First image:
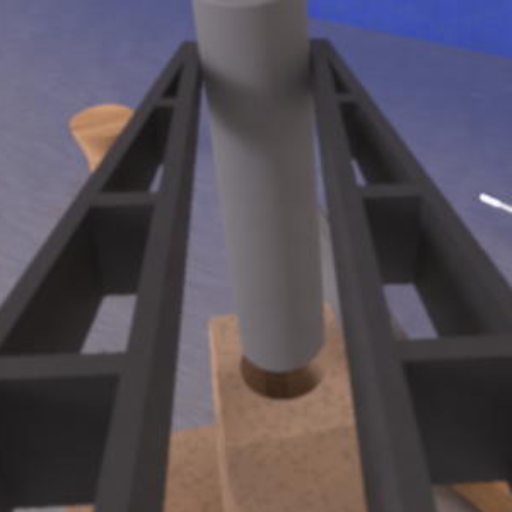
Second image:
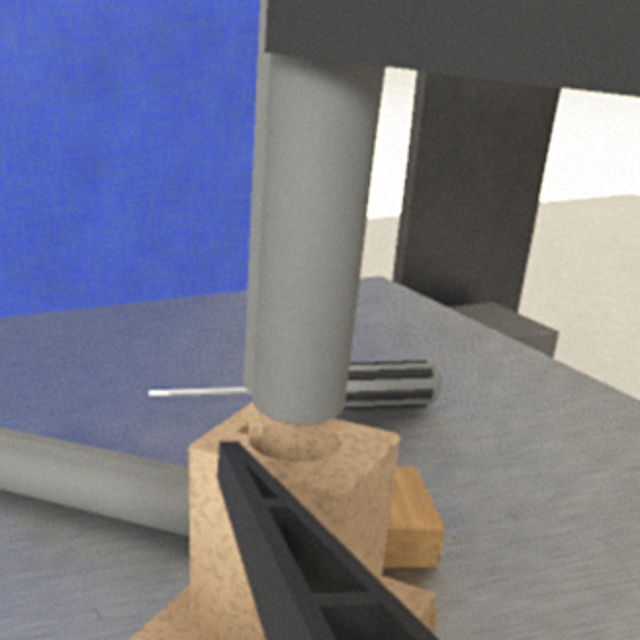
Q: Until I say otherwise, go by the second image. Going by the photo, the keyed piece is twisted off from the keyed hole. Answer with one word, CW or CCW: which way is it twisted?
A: CW

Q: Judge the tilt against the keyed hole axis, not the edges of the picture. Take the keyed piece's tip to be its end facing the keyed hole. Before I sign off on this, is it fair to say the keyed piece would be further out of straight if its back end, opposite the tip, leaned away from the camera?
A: No
